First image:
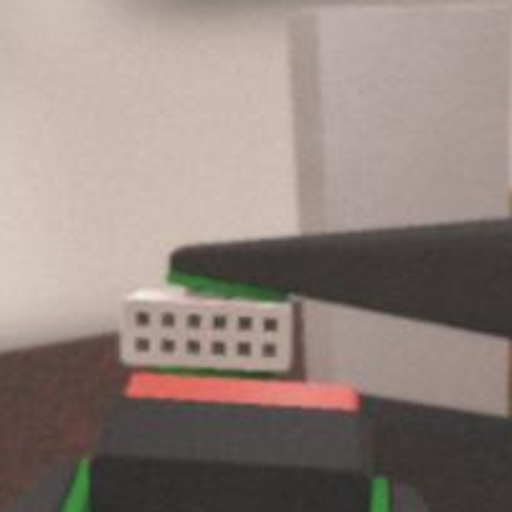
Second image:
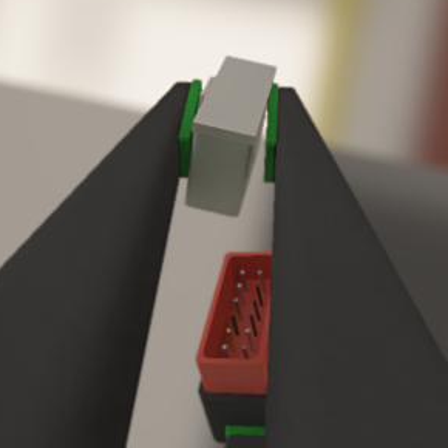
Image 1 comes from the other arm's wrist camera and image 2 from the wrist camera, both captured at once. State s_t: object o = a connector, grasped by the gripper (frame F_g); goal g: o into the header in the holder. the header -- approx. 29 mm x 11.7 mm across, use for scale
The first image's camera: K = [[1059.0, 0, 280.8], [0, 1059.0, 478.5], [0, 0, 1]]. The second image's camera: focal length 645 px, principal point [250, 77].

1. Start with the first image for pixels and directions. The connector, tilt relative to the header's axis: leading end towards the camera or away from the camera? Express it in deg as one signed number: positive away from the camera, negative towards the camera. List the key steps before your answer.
Leading end at [206, 335]
10 mm back along its center line: [208, 328]
If it were straight, that would be at [212, 310]
The difference has a component of 17.6 px away from the camera
At about 5.26 px/mm, that's 17.6 / 5.26 = 3.3 mm
Its tail end leans asin(3.3 / 10) = 19° that way, so its leading end points towards the camera
Answer: -19
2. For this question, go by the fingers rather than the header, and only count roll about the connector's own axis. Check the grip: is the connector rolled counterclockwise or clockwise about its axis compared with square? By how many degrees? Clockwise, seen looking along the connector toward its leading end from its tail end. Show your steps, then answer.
Across its leading end, its midline runs from [120, 331] to [291, 339]
Square in the fingers, that would run from [121, 321] to [290, 348]
So it's rolled about 7° clockwise
Answer: Clockwise, 7°
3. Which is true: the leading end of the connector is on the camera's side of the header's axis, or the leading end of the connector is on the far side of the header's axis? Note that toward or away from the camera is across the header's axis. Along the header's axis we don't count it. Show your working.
The first image: leading end at [206, 335], header at [243, 424]
The second image: leading end at [225, 171], header at [242, 302]
Let g be the gap along the axis, d the offset away from the first image's camera, and s the offset to the right in the first image
s ≈ -8.2 mm
In the first image it looks 13.6 mm out along the axis: 0.5 g - 0.86 d - 0.05 s = 13.6
In the second image it looks 26.0 mm out along the axis: 0.71 g - 0.15 d - 0.69 s = 26.0
Solving: g = 29.0 mm, d = 1.5 mm
Answer: Far side
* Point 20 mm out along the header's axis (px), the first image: [253, 360]
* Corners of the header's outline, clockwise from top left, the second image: [229, 255], [276, 254], [257, 359], [201, 357]
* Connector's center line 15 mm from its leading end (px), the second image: [235, 110]
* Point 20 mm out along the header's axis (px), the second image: [223, 232]
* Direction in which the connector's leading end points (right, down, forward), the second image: [-0.16, 0.88, 0.45]
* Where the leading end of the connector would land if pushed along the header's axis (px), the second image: [250, 274]
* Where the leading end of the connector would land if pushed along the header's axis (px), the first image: [184, 423]
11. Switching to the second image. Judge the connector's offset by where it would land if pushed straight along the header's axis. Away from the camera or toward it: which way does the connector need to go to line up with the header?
toward
